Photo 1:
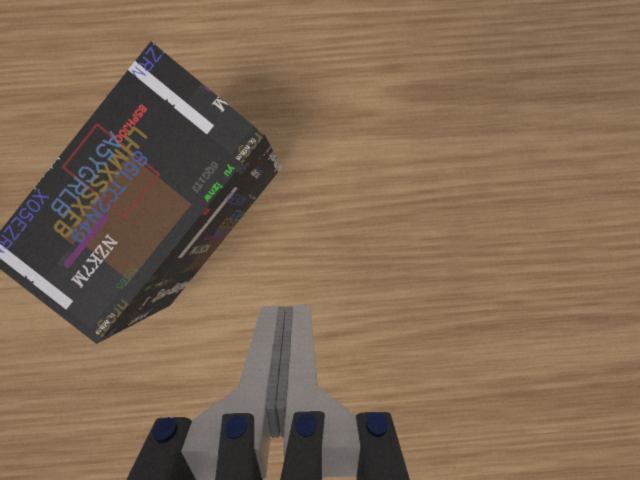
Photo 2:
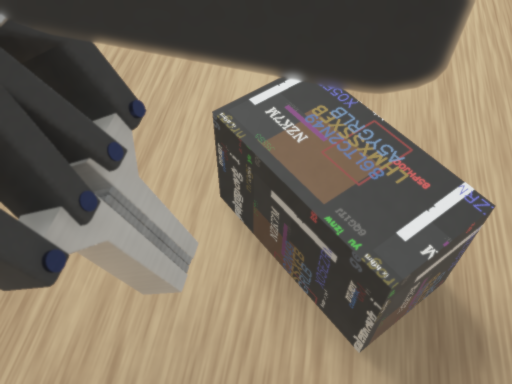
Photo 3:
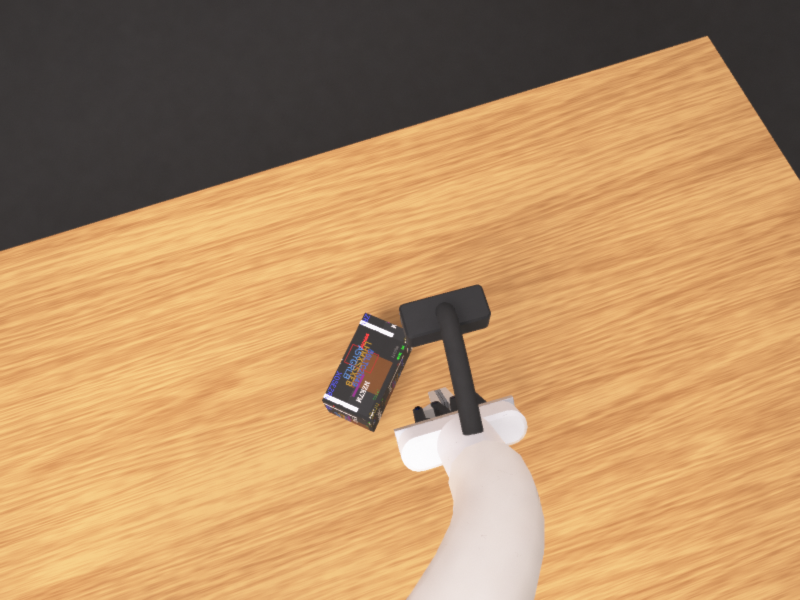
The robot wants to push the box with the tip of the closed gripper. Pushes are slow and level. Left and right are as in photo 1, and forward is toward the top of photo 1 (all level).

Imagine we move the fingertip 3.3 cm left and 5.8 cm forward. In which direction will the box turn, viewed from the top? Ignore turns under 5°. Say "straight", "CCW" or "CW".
CCW
